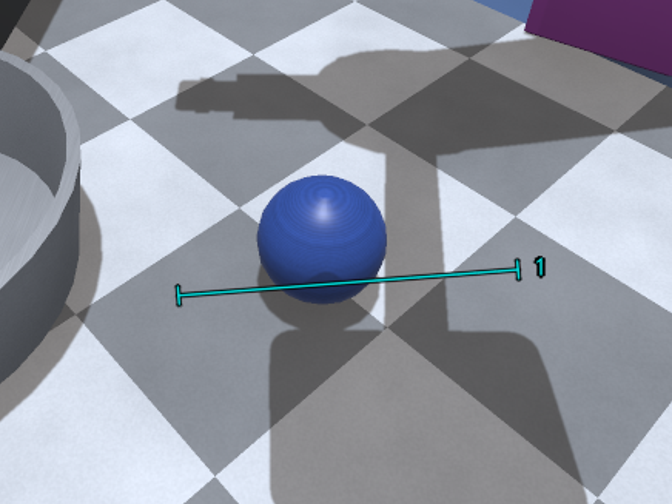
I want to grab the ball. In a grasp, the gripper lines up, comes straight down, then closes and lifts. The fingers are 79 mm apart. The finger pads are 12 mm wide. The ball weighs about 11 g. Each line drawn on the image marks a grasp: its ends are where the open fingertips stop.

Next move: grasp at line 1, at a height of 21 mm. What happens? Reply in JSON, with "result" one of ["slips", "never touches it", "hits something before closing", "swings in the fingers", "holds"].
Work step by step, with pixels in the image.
Open fingertips: (178, 295) and (518, 269)
Way in: clear.
The fingers overlap it by 6 mm from their tips.
They meet a corner or a slope.
That's too steep for friction to hold.
Answer: {"result": "slips"}
